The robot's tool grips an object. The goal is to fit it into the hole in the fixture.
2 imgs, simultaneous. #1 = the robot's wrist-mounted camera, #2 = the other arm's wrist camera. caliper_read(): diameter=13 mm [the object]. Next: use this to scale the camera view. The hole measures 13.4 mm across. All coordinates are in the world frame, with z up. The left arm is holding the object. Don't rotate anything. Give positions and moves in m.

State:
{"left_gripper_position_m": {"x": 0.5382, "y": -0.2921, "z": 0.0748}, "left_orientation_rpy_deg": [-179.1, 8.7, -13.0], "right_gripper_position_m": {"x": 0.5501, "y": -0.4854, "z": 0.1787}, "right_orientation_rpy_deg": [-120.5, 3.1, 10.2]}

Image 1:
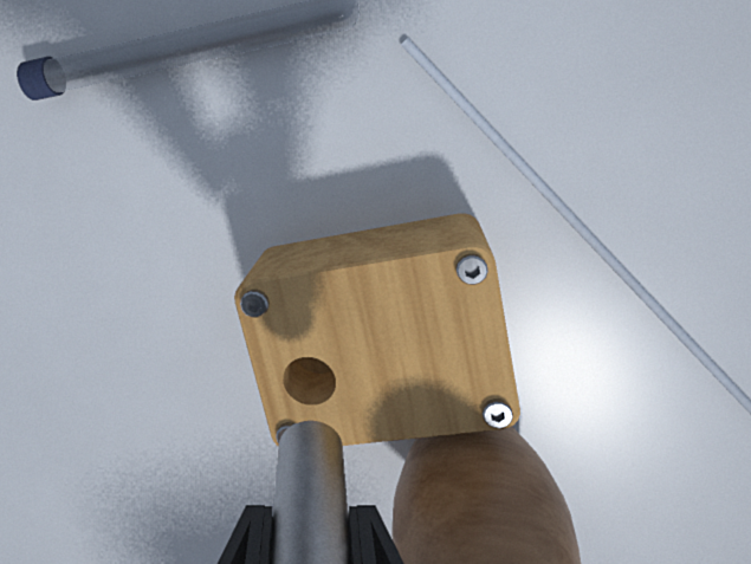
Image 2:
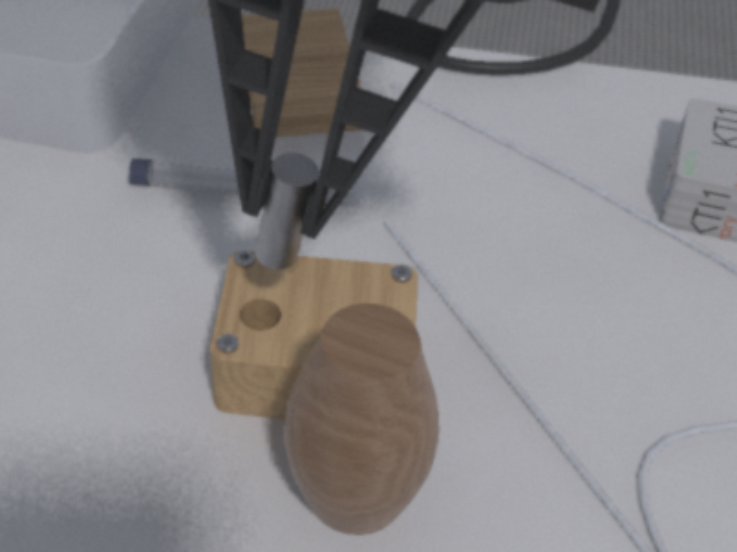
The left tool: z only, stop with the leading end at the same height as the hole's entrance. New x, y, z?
{"x": 0.5382, "y": -0.2921, "z": 0.0465}

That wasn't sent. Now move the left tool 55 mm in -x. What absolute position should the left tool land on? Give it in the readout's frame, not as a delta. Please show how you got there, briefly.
Now at {"x": 0.5382, "y": -0.2921, "z": 0.0748}
Move by {"x": -0.0550, "y": 0.0000, "z": 0.0000}
x: 0.5382 - 0.0550 = 0.4832
y: -0.2921 + 0.0000 = -0.2921
z: 0.0748 + 0.0000 = 0.0748
=> {"x": 0.4832, "y": -0.2921, "z": 0.0748}
